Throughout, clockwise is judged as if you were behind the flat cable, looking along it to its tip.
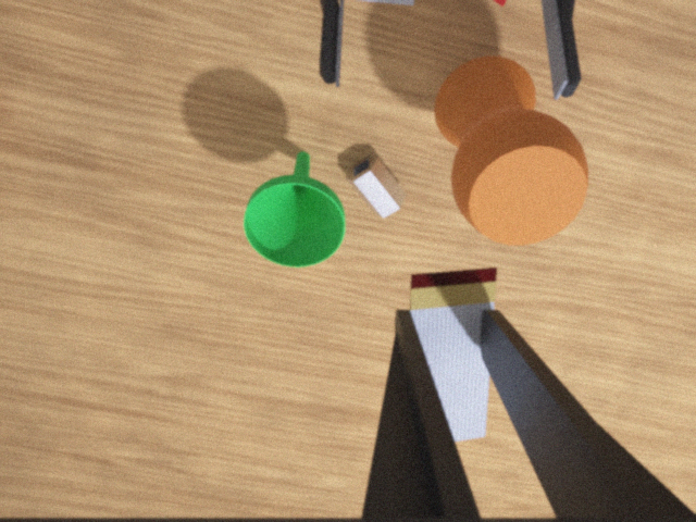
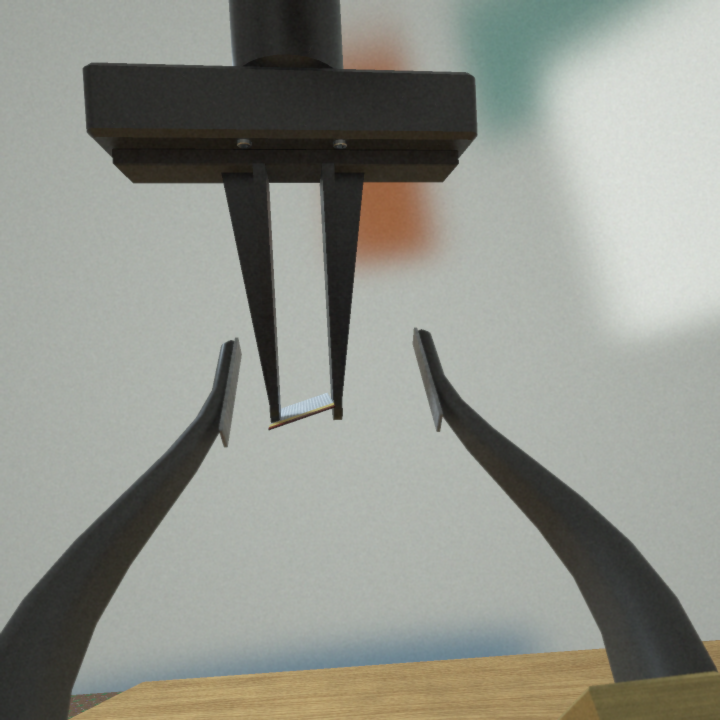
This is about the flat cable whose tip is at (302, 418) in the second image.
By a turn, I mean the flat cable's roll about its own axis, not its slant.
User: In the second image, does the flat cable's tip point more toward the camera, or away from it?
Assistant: Toward
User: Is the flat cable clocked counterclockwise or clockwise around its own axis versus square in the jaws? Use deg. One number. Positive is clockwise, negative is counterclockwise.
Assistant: 16
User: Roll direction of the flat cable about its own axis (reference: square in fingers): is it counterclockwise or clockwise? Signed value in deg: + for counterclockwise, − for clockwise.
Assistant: -16
